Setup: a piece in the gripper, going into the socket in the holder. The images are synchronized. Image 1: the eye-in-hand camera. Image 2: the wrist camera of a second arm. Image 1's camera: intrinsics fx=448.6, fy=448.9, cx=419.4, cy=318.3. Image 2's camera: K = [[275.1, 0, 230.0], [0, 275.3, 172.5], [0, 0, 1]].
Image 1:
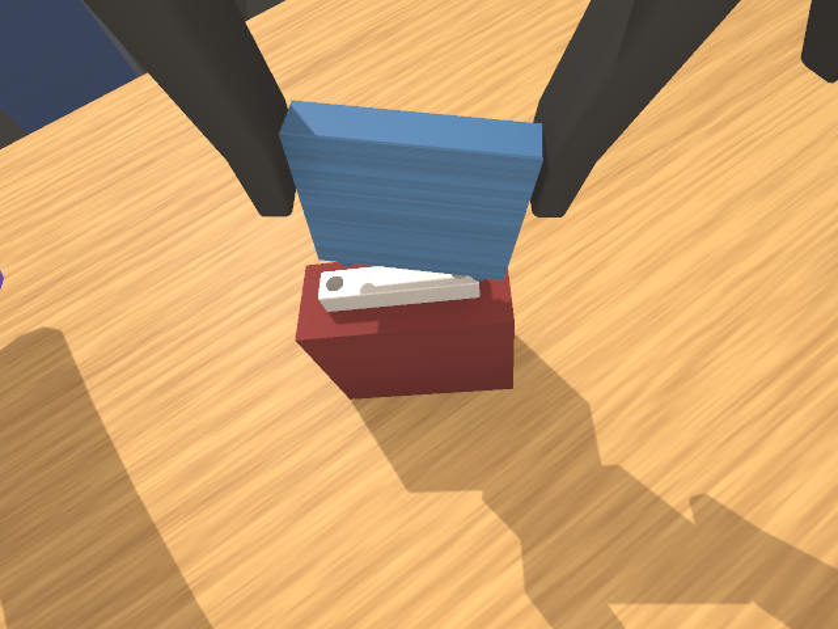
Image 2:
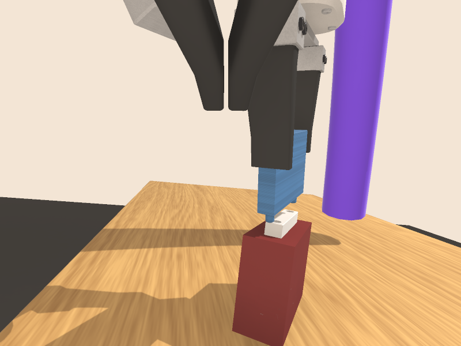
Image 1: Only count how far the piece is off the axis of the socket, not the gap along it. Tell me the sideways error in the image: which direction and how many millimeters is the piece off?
Right, 6.4 mm

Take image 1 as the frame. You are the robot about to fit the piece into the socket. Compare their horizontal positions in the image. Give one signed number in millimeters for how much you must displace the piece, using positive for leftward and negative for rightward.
+6.4 mm

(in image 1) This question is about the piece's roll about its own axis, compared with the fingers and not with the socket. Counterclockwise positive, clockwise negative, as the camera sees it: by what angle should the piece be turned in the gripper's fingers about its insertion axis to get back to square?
7.4°

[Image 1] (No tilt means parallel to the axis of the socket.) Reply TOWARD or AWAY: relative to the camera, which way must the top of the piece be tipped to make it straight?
AWAY

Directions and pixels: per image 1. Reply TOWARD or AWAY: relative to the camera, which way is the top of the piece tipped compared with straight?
TOWARD

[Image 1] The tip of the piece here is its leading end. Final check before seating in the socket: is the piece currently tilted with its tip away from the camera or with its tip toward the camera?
It is tilted with its tip 4.7° away from the camera.

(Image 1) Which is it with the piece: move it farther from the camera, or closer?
Move it farther from the camera, 2.1 mm.

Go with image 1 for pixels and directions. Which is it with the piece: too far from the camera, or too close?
Too close to the camera, 2.1 mm.

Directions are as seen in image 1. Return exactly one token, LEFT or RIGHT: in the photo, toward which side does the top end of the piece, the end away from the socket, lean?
RIGHT

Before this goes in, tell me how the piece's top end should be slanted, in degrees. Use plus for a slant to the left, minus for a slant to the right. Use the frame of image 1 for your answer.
+9.7°

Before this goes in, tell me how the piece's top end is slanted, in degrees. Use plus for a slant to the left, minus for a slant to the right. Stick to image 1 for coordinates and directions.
-9.7°

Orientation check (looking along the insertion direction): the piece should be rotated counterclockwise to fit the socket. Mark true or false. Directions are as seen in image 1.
True

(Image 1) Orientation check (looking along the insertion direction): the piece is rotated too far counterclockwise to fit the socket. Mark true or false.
False

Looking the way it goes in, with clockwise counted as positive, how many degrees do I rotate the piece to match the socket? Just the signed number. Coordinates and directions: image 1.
-7.4
